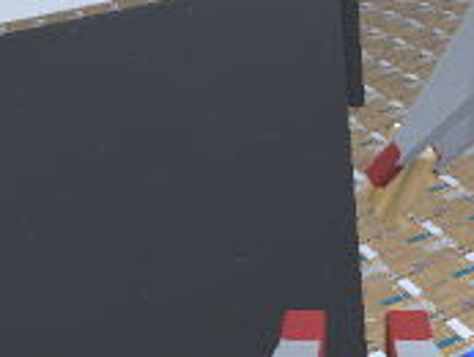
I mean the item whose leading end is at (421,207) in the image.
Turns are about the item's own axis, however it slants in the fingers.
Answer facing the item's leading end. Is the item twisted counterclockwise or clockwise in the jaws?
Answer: Counterclockwise
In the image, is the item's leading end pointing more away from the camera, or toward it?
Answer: Toward
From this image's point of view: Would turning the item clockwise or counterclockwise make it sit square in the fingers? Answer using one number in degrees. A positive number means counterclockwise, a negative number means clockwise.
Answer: -16
